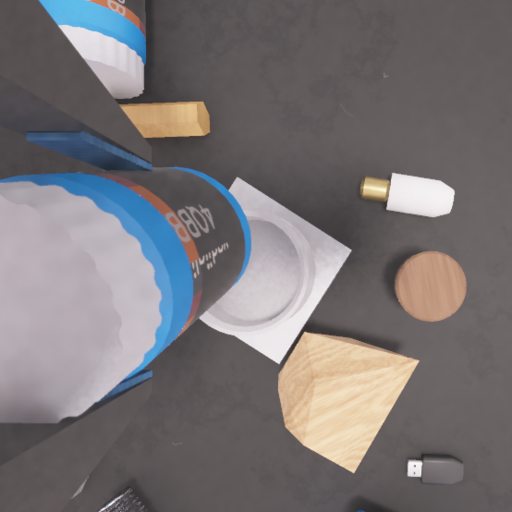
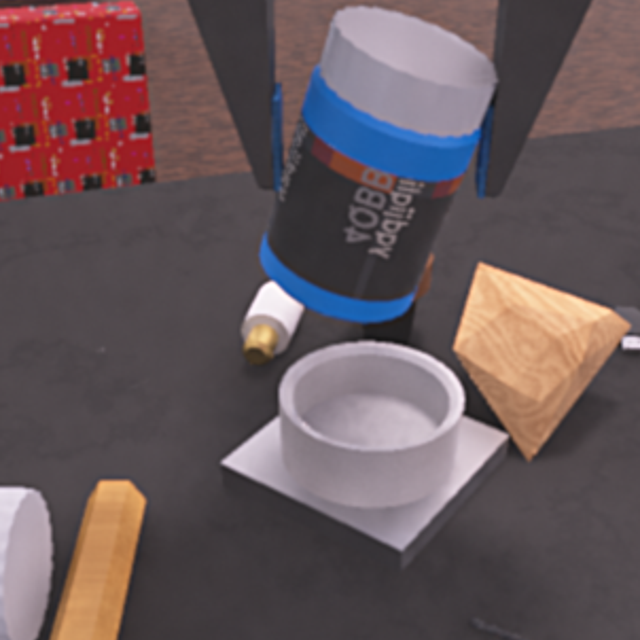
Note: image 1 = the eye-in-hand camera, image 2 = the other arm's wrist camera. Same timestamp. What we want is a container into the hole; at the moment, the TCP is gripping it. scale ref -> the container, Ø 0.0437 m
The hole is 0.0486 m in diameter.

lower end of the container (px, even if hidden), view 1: (186, 236)
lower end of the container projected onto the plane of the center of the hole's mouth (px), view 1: (231, 243)
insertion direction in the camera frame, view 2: [-0.04, 0.78, 0.63]
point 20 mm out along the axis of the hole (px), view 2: (375, 337)
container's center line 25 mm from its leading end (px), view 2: (363, 199)
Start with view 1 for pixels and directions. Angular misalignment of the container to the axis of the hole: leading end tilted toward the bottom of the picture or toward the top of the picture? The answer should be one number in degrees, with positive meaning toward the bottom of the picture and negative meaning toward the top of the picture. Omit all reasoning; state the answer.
-16
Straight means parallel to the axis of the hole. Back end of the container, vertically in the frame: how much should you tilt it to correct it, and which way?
16°, up
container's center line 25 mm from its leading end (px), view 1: (141, 255)
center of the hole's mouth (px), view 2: (371, 392)
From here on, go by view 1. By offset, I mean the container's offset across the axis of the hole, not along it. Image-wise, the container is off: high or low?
High
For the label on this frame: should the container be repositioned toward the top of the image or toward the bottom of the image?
Bottom
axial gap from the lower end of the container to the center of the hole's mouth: 41.8 mm
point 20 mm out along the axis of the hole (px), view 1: (226, 272)
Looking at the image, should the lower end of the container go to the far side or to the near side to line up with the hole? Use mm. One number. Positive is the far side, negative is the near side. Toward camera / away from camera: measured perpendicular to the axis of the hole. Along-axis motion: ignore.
-5.8
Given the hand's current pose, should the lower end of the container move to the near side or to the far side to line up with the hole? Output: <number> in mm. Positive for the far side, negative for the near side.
-5.8
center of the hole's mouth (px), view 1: (243, 271)
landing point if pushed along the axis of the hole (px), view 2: (331, 401)
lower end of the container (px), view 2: (335, 278)
